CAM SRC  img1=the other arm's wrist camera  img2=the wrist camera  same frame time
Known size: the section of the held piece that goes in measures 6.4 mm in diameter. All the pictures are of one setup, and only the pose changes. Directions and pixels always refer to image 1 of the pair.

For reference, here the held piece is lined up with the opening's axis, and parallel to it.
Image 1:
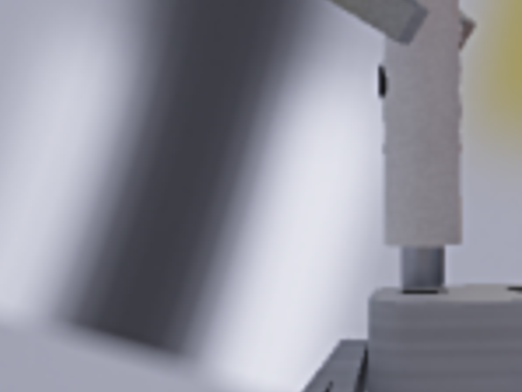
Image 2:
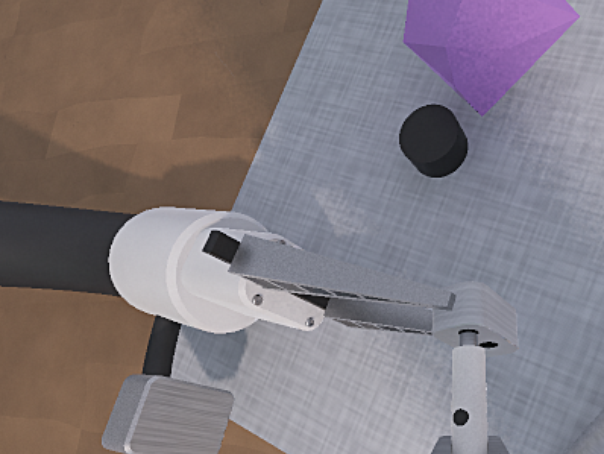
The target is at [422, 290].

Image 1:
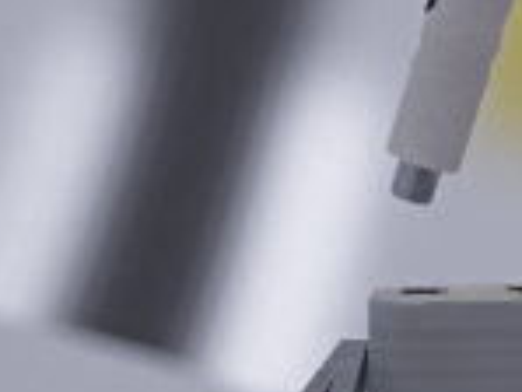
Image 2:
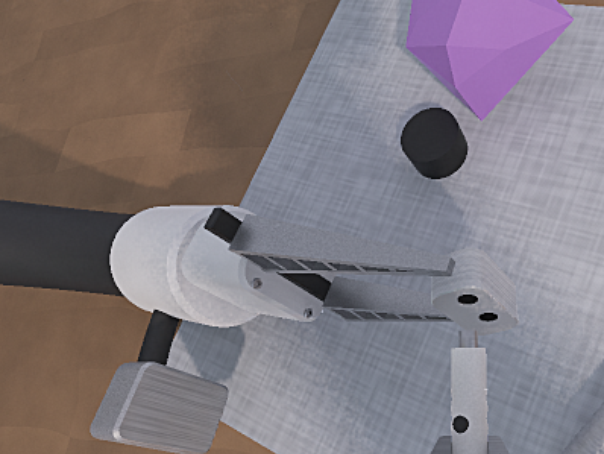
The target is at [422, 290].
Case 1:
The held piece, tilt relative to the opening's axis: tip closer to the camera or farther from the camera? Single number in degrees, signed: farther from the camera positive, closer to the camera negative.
10

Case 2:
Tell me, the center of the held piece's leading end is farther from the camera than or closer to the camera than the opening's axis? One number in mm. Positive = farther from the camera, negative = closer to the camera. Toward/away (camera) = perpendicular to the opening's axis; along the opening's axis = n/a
1

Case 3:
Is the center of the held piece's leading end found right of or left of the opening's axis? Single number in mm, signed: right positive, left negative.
-2
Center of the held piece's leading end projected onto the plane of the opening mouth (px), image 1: [410, 290]

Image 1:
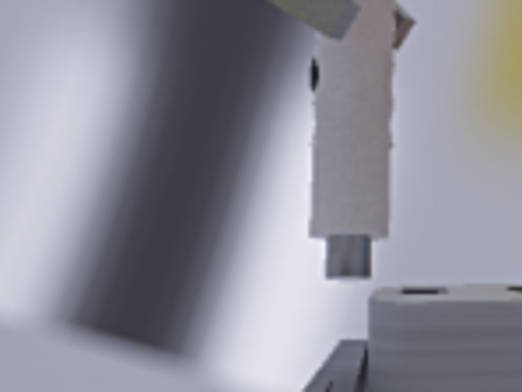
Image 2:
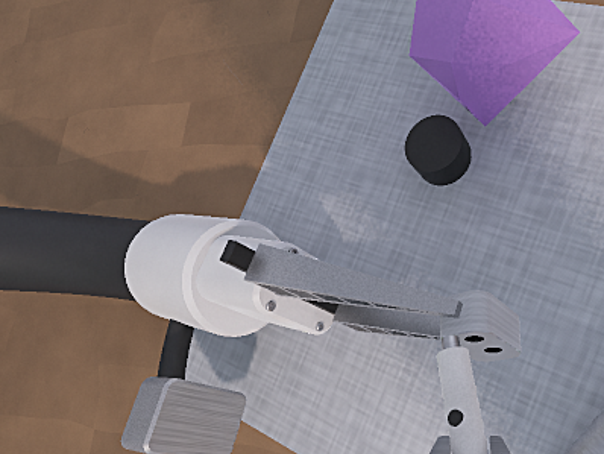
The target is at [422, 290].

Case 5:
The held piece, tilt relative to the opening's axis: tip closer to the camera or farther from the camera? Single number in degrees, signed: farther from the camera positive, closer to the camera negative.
-11

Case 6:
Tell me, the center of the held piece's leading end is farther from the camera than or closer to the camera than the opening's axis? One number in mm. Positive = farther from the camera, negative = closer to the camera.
-4

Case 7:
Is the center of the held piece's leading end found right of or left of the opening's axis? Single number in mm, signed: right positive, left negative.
-11
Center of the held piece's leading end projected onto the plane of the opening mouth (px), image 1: [347, 295]

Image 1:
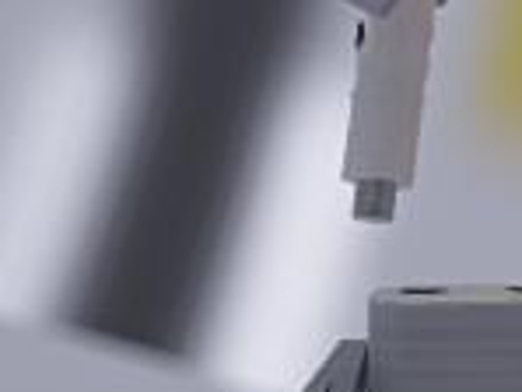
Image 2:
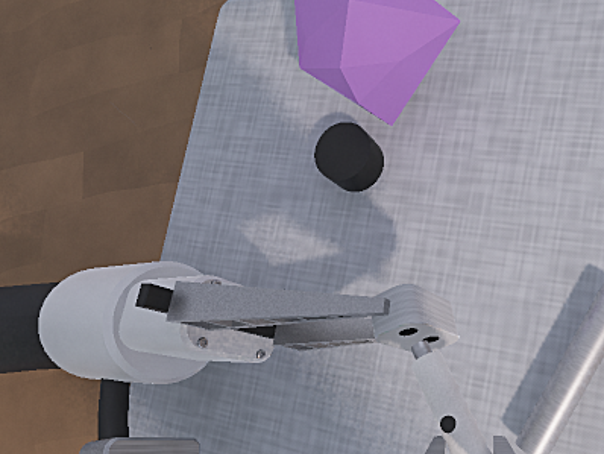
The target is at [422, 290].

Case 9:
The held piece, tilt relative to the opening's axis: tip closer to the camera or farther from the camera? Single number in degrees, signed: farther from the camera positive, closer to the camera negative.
-12

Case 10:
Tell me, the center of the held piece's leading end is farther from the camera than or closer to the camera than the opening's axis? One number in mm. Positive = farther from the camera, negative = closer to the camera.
8

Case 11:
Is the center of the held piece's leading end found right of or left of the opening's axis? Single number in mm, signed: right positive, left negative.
-7
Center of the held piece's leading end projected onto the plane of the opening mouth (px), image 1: [371, 285]

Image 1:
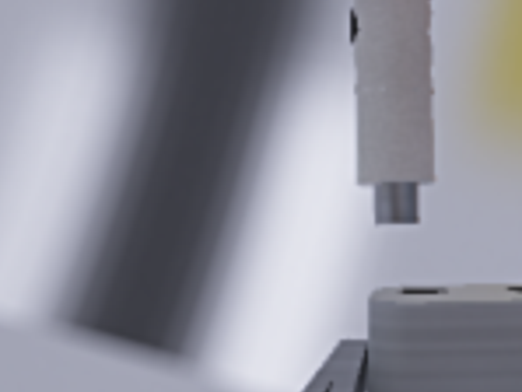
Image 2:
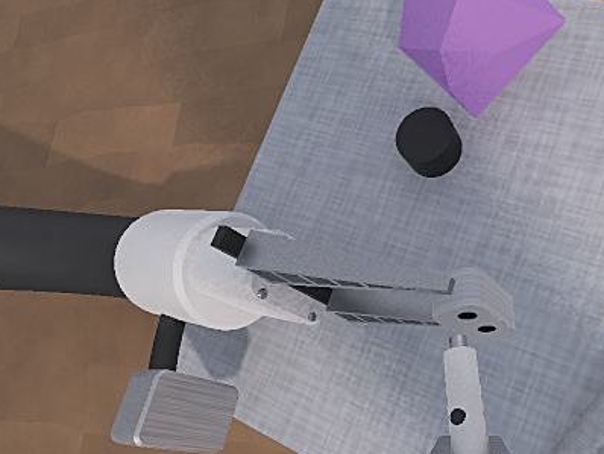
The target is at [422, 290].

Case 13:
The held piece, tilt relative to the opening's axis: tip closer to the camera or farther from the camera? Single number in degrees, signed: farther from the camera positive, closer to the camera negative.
-6

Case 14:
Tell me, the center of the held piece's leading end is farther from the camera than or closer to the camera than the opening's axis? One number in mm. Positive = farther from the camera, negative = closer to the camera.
-2

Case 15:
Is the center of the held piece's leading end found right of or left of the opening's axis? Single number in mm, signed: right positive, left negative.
-4
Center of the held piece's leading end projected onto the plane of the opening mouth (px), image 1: [397, 293]
